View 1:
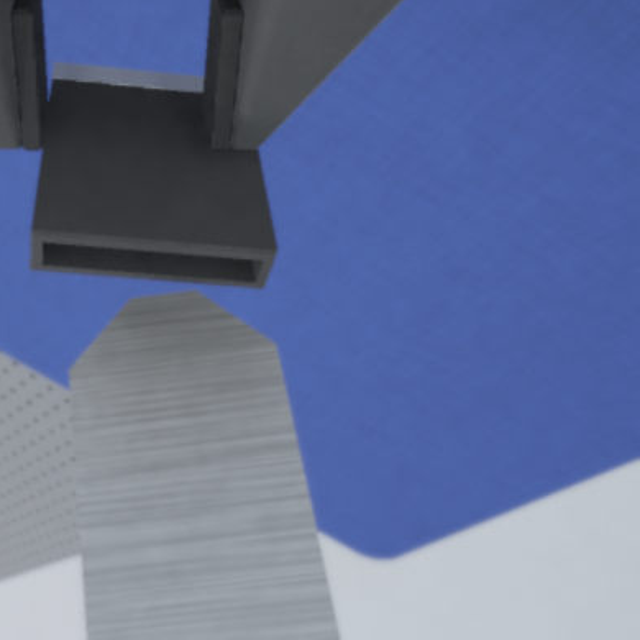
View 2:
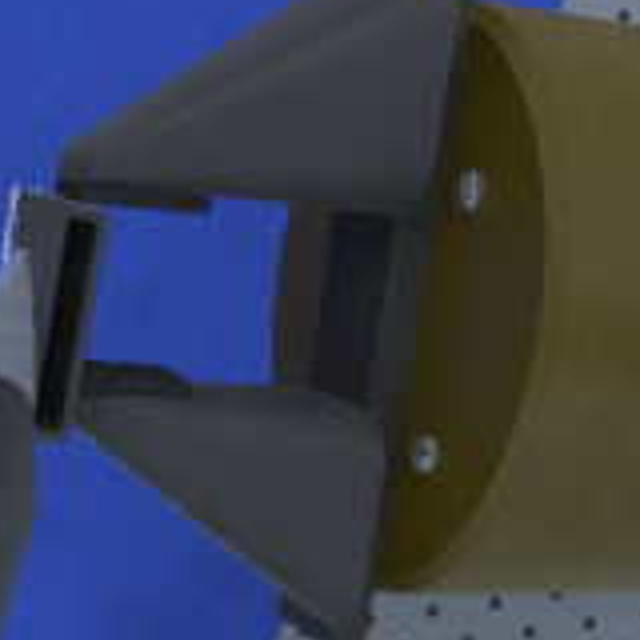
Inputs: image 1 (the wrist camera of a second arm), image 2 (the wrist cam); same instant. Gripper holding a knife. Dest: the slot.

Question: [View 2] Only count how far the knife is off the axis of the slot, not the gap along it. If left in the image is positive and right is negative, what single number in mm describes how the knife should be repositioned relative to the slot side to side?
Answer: -4.4 mm
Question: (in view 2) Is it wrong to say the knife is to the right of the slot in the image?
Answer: Yes
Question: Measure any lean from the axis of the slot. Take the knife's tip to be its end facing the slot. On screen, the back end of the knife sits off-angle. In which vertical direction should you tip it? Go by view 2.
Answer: Up
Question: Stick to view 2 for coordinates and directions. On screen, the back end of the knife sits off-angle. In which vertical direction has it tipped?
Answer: Down
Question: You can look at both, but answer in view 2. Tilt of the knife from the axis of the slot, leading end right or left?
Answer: Right
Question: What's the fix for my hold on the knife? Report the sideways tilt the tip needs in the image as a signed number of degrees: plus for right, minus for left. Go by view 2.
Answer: -15°
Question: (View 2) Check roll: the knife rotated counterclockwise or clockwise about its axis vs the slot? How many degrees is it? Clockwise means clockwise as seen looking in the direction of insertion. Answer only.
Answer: 12 deg counterclockwise
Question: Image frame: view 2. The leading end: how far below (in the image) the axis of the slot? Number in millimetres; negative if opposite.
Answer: 1.0
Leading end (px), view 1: [163, 295]
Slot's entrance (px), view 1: [151, 262]
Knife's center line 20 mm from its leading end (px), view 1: [187, 468]
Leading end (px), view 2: [29, 337]
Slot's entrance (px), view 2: [64, 326]
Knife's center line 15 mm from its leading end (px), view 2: [16, 367]
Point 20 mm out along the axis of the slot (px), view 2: [96, 350]
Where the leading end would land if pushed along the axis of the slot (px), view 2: [28, 336]
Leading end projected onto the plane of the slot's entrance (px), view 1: [162, 288]
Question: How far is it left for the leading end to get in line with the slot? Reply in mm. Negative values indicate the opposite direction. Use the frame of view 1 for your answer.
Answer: 1.2
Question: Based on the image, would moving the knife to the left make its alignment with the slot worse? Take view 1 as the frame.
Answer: No
